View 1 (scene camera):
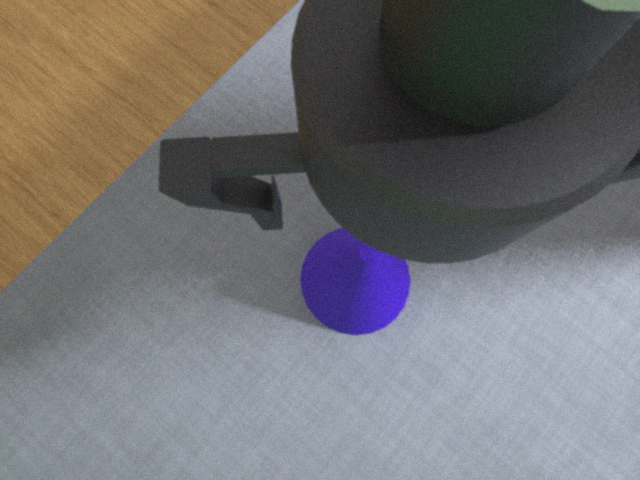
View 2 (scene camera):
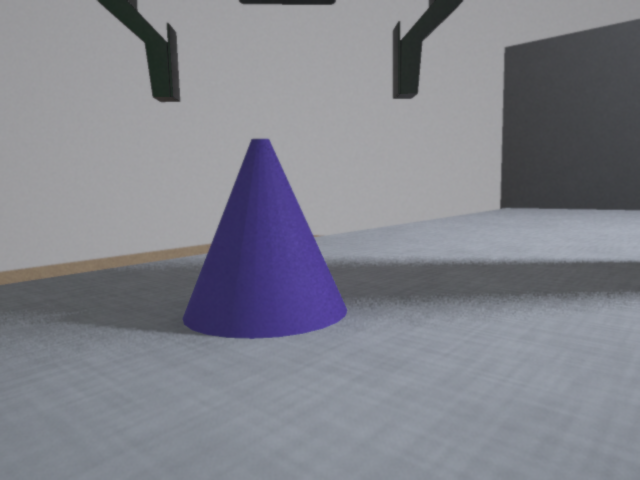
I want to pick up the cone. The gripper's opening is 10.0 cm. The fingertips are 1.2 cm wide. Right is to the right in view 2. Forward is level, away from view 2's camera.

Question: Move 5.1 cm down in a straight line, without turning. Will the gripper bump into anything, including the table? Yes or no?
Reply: No
